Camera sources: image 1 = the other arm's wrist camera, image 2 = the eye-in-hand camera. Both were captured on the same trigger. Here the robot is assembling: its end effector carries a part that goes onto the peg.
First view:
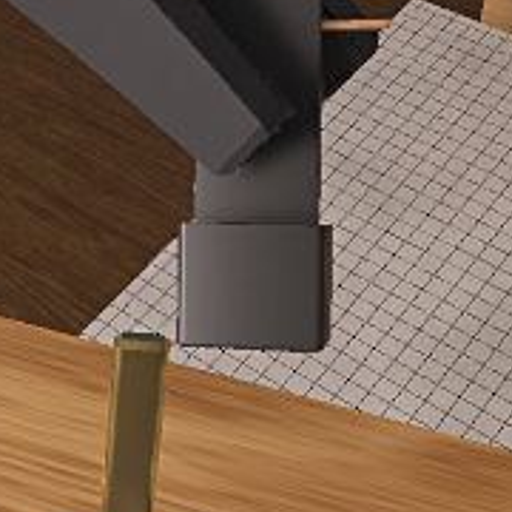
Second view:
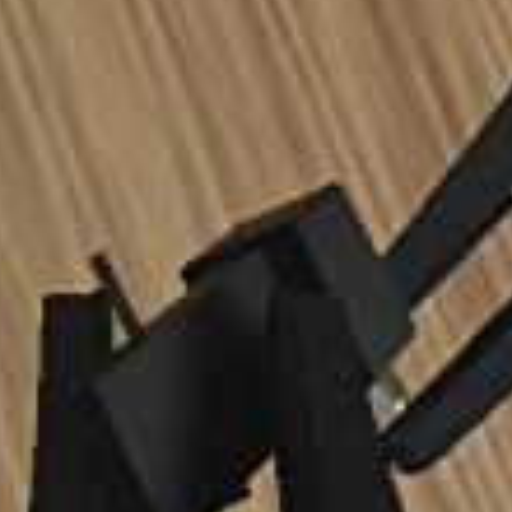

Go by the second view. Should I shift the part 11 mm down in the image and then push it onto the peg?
Not yet. Tilt the part's tail end 17° right and 18° up in the image, pivoting on its leading end. Roll it 15° counterclockwise, as seen from its tail end. Then make that move, and push it straight on.
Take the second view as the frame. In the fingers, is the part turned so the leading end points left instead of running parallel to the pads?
no
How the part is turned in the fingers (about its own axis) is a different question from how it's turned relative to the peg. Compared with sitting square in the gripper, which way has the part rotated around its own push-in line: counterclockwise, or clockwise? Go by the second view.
It has rotated counterclockwise, by 30 degrees.
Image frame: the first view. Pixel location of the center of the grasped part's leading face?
(255, 343)
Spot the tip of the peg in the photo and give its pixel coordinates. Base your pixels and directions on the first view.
(142, 336)
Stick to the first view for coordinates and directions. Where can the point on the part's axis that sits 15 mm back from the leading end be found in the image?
(258, 165)
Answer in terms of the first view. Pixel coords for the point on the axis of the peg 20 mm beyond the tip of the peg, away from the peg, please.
(161, 133)
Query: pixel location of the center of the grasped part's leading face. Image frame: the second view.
(324, 279)
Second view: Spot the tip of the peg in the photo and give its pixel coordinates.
(334, 447)
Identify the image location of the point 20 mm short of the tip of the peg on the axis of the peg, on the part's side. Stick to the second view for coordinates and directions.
(325, 471)
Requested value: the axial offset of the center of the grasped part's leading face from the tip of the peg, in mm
4
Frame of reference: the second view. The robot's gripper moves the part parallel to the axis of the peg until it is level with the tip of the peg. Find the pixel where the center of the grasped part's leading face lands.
(326, 280)
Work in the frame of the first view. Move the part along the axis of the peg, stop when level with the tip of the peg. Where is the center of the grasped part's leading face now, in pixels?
(249, 387)
